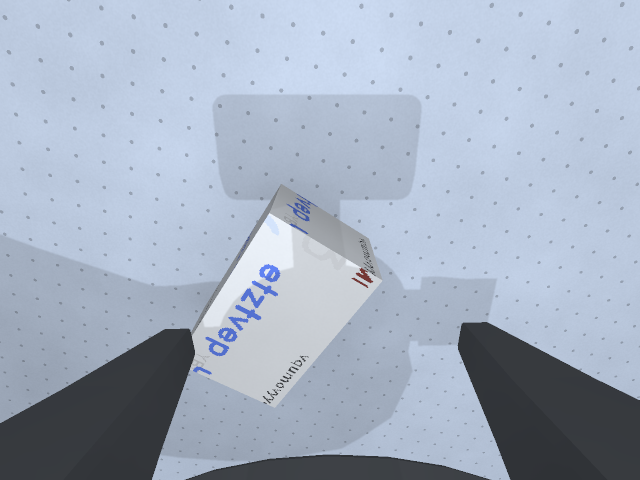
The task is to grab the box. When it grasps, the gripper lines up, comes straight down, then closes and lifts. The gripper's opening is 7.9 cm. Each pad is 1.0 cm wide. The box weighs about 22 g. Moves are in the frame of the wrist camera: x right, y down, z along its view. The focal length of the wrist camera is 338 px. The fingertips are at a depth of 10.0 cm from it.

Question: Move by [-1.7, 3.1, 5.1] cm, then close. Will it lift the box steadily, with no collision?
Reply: No

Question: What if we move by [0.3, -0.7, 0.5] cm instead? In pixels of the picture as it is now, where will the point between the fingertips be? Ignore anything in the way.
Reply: [333, 310]

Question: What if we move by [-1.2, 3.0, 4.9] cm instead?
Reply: [295, 374]
